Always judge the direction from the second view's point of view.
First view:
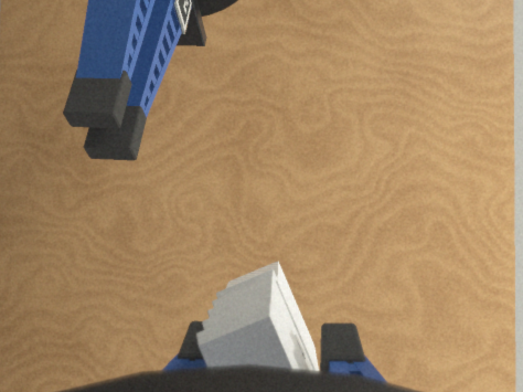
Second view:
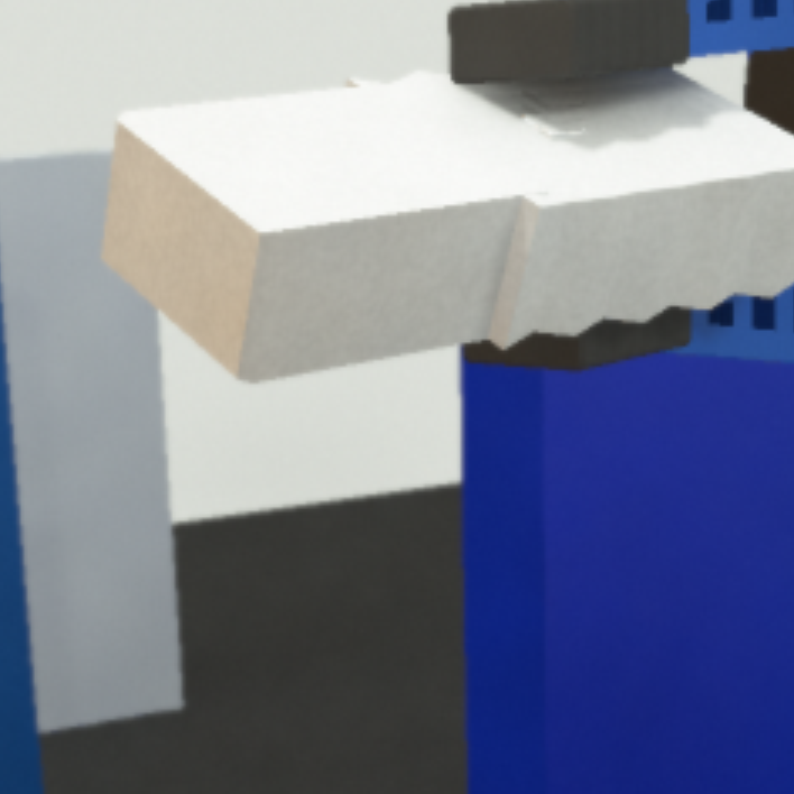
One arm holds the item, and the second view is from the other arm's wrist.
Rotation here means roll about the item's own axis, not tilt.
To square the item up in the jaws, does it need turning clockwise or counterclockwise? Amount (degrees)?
counterclockwise, 23°
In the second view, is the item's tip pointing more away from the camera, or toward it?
toward
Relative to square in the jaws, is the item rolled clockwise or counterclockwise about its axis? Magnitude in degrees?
clockwise, 23°
